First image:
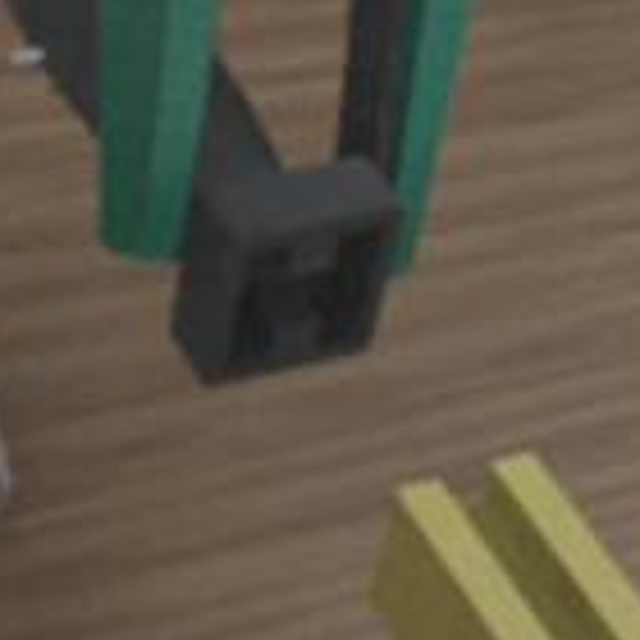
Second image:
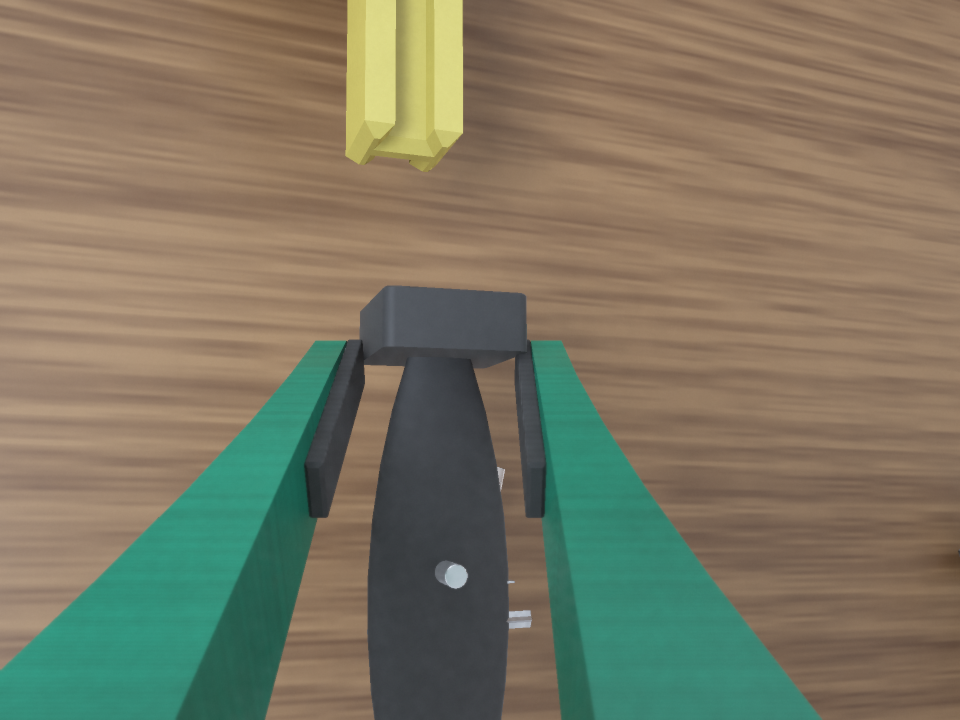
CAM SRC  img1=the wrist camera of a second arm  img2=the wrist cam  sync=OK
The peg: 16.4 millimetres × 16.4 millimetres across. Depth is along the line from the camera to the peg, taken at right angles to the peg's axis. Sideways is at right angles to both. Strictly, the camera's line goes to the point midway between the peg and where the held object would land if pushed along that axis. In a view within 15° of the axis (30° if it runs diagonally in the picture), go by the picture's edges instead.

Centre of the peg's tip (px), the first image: (440, 513)
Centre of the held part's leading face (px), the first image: (304, 298)
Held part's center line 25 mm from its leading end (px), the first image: (205, 162)
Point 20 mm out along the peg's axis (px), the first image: (352, 388)
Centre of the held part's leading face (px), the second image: (439, 303)
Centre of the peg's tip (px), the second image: (402, 156)
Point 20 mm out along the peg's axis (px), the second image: (401, 270)
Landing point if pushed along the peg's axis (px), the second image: (439, 140)
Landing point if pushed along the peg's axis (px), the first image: (423, 465)
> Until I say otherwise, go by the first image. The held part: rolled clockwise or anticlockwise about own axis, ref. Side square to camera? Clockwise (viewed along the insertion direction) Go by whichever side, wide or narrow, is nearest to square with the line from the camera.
Anticlockwise
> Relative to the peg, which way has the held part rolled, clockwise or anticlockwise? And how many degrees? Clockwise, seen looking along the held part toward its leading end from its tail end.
2 deg anticlockwise
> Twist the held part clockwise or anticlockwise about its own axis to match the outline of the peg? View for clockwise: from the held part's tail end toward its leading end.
Clockwise
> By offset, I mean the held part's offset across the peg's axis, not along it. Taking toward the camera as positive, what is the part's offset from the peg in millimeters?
9.4 mm
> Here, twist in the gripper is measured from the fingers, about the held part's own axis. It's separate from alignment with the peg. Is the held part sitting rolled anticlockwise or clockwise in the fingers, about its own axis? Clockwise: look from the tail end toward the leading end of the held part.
Clockwise
